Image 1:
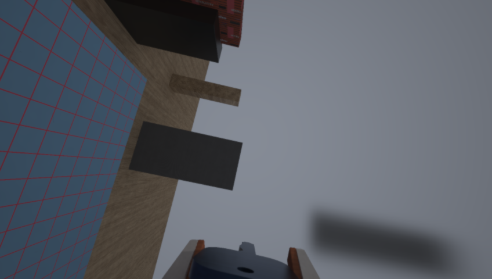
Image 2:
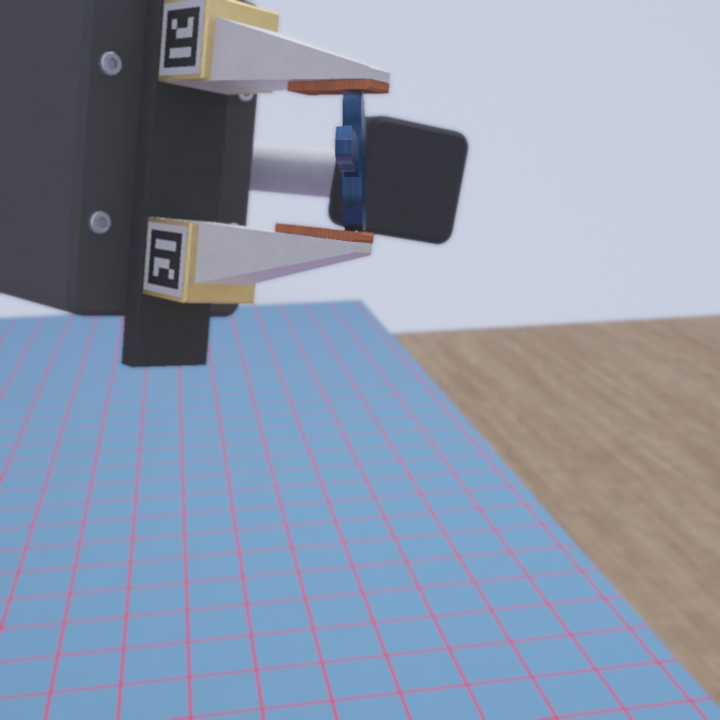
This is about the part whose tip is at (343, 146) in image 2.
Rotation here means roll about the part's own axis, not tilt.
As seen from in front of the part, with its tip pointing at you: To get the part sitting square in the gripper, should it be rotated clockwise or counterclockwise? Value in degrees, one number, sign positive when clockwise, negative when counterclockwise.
6.3
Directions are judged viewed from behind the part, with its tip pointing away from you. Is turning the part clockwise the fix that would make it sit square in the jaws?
no
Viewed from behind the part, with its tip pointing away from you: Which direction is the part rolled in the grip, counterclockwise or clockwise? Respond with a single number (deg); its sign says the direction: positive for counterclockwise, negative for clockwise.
-6.3
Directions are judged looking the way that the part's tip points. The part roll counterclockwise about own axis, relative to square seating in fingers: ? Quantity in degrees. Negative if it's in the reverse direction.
-6.3
